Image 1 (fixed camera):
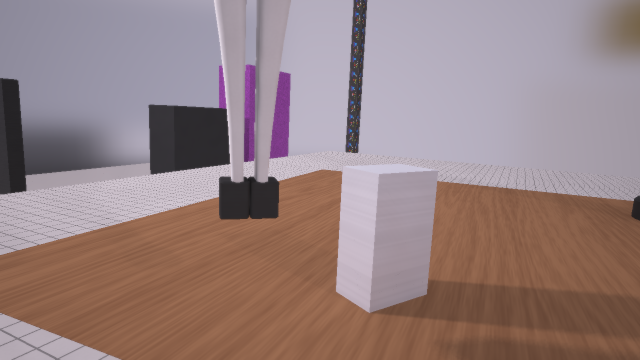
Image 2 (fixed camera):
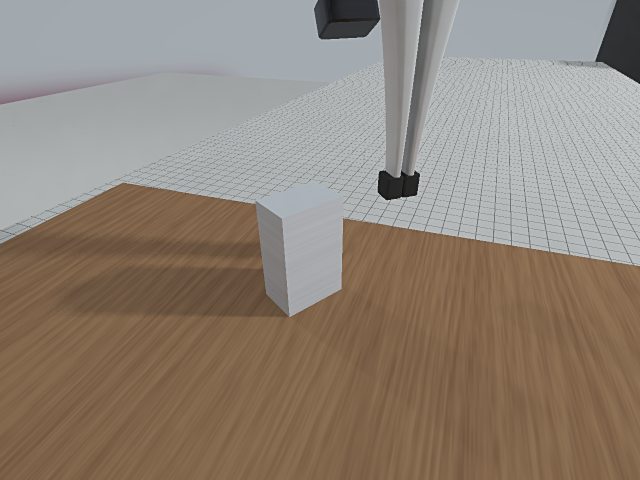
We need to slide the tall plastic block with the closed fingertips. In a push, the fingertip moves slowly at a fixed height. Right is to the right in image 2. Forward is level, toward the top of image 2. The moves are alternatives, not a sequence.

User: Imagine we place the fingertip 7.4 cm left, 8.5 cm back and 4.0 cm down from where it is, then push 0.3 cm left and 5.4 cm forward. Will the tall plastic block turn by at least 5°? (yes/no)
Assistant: yes

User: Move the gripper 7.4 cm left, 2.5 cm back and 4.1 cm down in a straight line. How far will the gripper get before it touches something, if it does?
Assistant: About 4.7 cm
